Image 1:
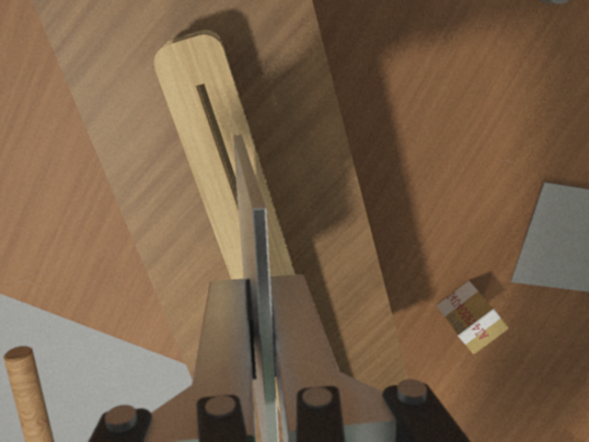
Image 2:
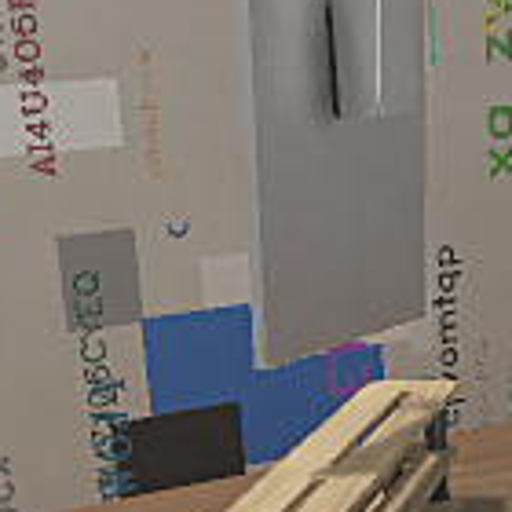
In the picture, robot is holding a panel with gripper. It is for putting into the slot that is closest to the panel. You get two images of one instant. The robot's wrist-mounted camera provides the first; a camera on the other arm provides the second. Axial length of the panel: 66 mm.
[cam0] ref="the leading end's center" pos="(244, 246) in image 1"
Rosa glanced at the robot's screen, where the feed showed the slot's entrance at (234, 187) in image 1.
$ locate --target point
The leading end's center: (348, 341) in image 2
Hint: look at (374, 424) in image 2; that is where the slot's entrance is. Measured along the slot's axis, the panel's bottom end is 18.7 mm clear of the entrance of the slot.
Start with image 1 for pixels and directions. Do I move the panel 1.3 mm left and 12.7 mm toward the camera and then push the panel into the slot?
Not yet. Roll the panel 14° counterclockwise, as seen from its back end. Then make that move, and push it straight in.
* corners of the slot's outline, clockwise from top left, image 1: (195, 86), (204, 83), (269, 276), (261, 278)
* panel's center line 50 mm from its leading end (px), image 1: (260, 329)
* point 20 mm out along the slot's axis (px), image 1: (236, 207)
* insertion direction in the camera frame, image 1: [-0.12, -0.35, 0.93]
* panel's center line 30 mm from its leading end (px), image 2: (343, 174)
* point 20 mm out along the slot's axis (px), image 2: (369, 323)
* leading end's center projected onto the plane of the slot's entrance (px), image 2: (354, 438)
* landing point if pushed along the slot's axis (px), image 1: (242, 223)
